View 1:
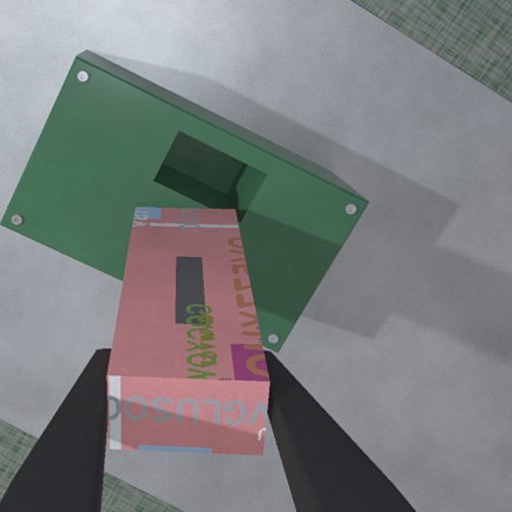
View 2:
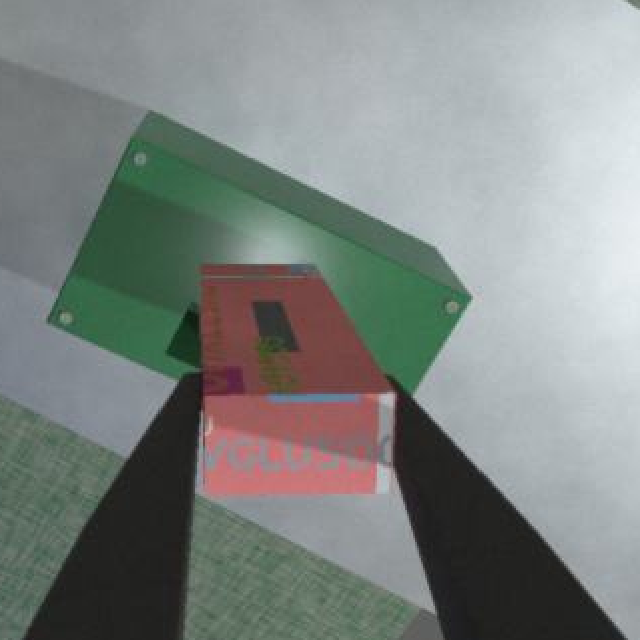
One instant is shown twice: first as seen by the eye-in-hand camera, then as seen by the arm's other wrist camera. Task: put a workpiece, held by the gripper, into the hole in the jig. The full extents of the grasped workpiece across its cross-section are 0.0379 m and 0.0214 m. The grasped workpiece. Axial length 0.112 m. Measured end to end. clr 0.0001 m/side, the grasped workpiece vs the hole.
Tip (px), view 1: [184, 234]
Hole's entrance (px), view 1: [210, 177]
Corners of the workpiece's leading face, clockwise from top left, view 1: [135, 207], [235, 209], [232, 260], [135, 257]
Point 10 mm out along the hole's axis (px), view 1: [212, 183]
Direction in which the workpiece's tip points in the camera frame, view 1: [0.06, -0.38, 0.92]
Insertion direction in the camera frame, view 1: [0.01, -0.28, 0.96]
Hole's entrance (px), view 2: [227, 350]
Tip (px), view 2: [257, 295]
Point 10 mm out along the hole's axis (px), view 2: [227, 363]
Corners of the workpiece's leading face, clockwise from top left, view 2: [199, 264], [314, 263], [313, 326], [199, 327]
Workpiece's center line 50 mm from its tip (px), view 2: [271, 344]
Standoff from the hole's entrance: 3.6 mm
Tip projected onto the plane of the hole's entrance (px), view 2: [256, 291]
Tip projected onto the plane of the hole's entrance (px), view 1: [183, 231]

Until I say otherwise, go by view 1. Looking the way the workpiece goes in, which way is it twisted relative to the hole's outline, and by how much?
Counterclockwise, 26°

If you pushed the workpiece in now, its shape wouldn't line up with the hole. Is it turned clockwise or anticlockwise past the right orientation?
It's turned anticlockwise past it.

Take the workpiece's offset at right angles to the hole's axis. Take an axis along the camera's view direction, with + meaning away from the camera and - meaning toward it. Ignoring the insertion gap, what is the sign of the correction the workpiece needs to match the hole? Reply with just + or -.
-

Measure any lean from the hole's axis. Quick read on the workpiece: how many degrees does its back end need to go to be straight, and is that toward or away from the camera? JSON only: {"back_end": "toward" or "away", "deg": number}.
{"back_end": "toward", "deg": 5}

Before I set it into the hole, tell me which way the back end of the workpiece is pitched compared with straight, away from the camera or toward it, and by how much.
Away from the camera by 5°

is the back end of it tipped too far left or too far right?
left

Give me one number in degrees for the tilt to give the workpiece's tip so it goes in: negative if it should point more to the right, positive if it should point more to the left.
+5°

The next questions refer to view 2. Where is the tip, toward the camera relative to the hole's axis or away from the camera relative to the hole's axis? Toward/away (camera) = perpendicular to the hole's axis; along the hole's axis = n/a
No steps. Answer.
Toward
